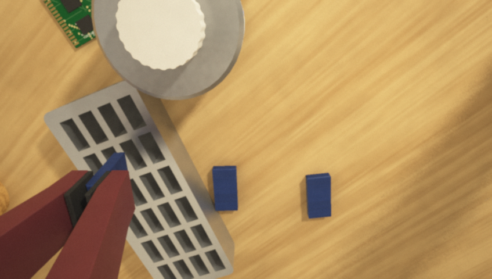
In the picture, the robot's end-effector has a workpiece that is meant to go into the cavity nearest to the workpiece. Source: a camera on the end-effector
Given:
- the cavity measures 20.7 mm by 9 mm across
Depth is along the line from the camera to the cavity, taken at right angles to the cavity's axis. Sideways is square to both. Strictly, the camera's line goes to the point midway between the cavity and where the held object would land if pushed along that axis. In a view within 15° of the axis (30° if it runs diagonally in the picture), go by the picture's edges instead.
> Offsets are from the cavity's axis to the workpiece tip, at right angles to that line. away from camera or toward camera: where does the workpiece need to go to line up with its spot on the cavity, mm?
toward camera, 2 mm

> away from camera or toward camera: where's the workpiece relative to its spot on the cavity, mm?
away from camera, 2 mm

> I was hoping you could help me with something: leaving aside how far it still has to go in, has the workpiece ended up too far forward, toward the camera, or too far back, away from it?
back

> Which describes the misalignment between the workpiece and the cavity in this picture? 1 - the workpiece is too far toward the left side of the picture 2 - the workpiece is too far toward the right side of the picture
1

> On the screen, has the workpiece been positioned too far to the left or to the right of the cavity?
It has been positioned too far to the left.

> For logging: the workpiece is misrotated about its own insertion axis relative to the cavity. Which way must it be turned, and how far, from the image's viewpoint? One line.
counterclockwise 21 degrees
